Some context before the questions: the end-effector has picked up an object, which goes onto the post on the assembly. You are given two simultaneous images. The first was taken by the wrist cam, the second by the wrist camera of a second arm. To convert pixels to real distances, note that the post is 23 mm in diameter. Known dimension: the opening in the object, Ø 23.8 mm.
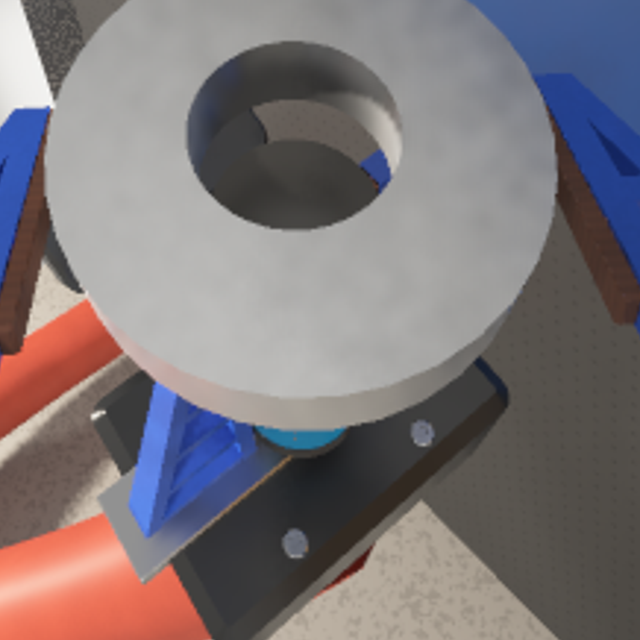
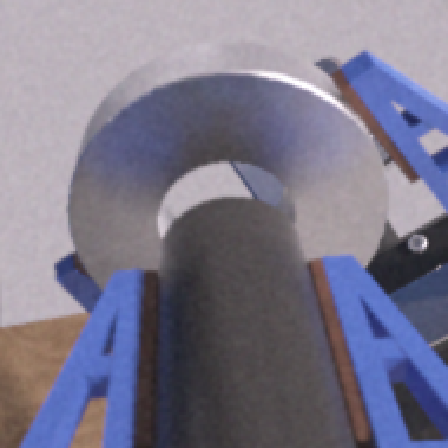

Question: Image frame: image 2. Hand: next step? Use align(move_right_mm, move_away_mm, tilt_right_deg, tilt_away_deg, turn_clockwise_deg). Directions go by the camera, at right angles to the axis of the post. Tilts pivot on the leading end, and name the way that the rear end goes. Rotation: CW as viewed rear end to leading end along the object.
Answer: align(0.0, 0.0, 0, 0, 0)
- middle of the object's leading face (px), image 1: (294, 182)
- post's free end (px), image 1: (294, 216)
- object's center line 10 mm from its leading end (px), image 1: (293, 141)
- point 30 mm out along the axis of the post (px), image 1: (291, 92)
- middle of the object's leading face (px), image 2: (226, 221)
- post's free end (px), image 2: (230, 256)
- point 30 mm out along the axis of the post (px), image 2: (220, 163)
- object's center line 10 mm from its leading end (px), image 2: (223, 191)
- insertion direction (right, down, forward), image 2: [-0.02, 0.54, -0.84]
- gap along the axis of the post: 10 mm
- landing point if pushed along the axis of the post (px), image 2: (230, 256)
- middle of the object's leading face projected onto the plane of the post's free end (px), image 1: (294, 216)
